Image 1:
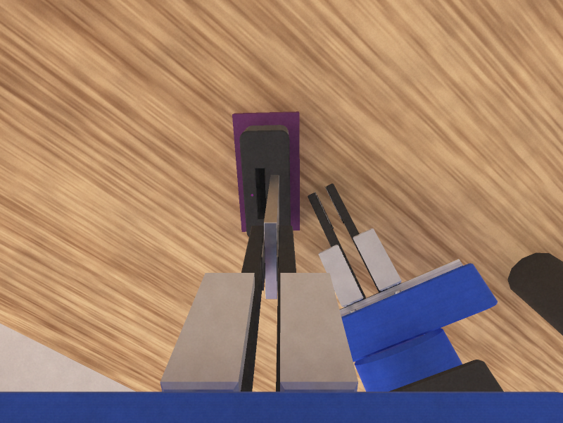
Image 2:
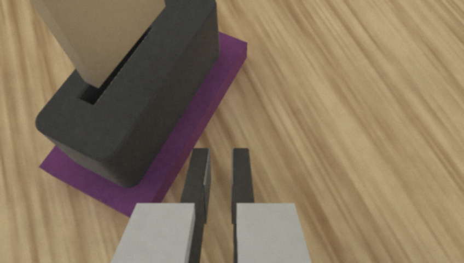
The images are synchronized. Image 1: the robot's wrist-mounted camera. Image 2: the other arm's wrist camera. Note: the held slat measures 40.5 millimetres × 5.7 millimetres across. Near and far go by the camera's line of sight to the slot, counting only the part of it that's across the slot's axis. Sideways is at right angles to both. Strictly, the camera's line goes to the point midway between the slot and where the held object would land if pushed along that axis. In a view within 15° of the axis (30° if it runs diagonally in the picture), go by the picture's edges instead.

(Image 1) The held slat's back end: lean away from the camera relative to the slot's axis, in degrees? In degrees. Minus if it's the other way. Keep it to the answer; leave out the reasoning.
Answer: -0.6
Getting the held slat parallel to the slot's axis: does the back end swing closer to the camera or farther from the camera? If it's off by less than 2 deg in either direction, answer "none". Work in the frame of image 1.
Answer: none
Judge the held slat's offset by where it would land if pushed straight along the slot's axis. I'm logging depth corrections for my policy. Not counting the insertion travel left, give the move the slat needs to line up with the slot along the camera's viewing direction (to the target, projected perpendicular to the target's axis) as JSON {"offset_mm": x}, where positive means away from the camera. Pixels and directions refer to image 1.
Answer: {"offset_mm": 2}
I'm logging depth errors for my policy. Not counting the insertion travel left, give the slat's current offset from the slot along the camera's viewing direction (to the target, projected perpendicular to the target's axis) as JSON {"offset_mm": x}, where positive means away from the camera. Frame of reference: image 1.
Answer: {"offset_mm": -2}
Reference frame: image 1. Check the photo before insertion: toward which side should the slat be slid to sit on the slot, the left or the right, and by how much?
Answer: The left, 11 mm
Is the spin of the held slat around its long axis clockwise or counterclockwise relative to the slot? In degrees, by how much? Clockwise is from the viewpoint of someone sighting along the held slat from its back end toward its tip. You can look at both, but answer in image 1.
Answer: clockwise, 1.4 deg
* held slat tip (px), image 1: [275, 202]
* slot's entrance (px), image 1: [261, 194]
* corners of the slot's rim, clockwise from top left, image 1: [255, 168], [264, 168], [266, 219], [258, 219]
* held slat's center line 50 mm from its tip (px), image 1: [273, 231]
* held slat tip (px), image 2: [127, 42]
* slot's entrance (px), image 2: [116, 60]
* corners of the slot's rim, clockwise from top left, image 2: [138, 21], [151, 27], [93, 104], [78, 97]
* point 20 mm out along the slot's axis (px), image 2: [99, 26]
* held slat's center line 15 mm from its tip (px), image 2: [114, 10]
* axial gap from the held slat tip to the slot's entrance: 18 mm
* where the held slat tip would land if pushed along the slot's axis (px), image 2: [139, 71]
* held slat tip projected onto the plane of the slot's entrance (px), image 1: [275, 194]
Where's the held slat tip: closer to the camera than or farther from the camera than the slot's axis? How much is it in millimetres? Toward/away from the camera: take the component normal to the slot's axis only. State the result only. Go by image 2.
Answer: closer, 9 mm
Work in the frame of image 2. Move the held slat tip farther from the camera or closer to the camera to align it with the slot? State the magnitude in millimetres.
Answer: farther, 9 mm
